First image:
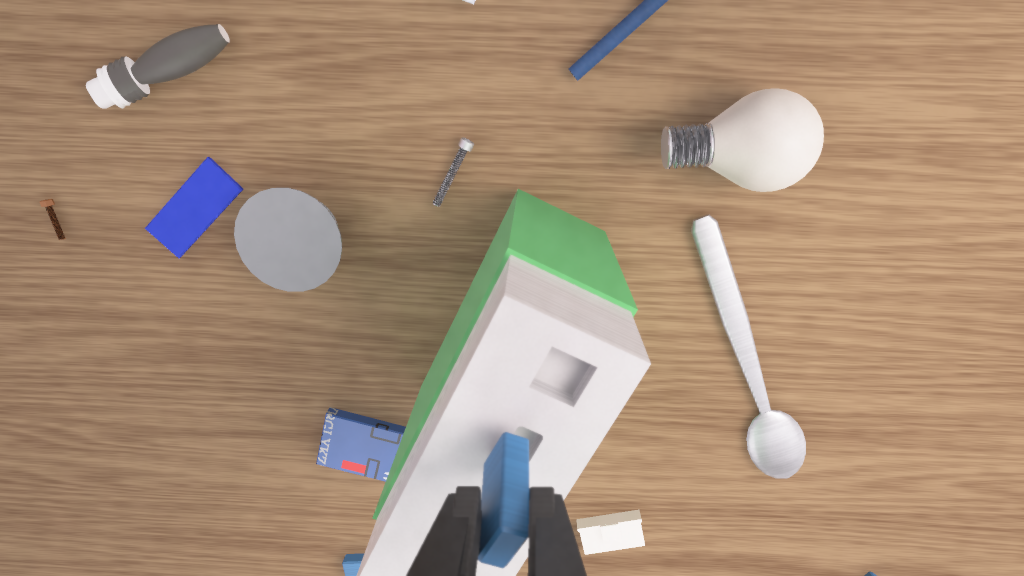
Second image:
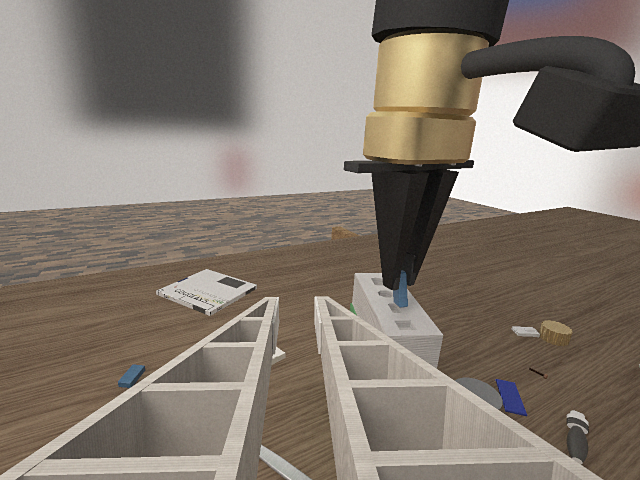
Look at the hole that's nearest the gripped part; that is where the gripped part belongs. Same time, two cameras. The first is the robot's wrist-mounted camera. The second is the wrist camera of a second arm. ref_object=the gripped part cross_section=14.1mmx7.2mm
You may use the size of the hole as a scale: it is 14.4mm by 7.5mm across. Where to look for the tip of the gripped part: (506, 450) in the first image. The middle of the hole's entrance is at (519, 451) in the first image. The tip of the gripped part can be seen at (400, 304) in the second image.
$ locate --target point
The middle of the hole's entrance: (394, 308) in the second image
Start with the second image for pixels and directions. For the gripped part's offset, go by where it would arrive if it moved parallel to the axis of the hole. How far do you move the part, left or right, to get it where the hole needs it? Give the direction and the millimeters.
4.2 mm left
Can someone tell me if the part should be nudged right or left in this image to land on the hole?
It should be nudged left.
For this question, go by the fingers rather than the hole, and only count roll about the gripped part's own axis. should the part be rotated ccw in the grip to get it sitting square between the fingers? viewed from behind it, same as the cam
yes
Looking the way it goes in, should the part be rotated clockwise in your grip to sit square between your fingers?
No
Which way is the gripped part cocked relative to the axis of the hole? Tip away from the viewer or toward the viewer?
toward
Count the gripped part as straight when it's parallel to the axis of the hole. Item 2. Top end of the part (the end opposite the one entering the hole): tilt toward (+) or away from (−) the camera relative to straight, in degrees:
-8°
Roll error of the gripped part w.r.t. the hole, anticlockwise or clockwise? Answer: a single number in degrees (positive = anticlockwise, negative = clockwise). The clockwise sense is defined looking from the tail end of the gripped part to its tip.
+2
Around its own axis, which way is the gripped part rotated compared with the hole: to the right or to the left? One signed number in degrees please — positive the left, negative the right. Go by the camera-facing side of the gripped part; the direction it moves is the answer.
-2
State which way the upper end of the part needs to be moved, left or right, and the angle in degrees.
Right, 11 degrees
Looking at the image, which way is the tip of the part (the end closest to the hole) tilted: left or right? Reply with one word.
right
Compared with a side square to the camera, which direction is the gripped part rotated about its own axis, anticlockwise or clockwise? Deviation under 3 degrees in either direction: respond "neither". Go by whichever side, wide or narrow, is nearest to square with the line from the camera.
anticlockwise
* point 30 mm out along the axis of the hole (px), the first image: (515, 535)
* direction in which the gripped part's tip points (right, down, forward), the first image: [0.01, -0.55, 0.84]
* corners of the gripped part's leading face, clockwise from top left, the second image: (394, 303), (401, 302), (407, 306), (400, 307)
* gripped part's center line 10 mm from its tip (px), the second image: (400, 292)
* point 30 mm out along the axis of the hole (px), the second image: (399, 273)
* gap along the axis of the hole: 3.4 mm
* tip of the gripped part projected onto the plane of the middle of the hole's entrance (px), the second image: (400, 308)
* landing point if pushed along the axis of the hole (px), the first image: (506, 442)
